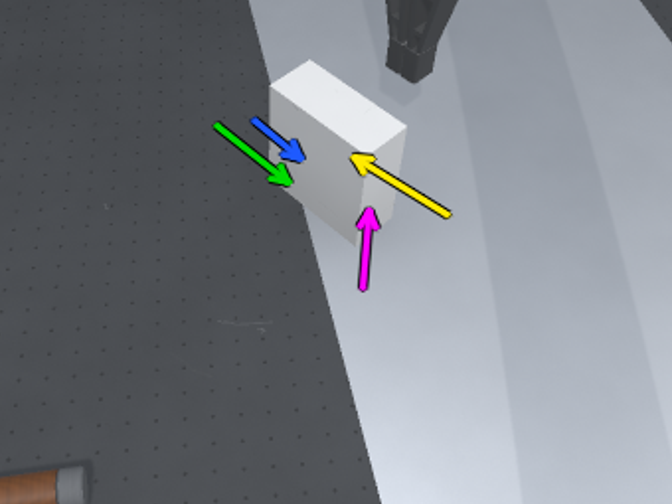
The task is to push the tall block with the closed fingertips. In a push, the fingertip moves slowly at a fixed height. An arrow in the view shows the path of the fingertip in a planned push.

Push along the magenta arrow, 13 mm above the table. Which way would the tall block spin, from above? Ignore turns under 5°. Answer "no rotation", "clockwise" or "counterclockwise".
counterclockwise
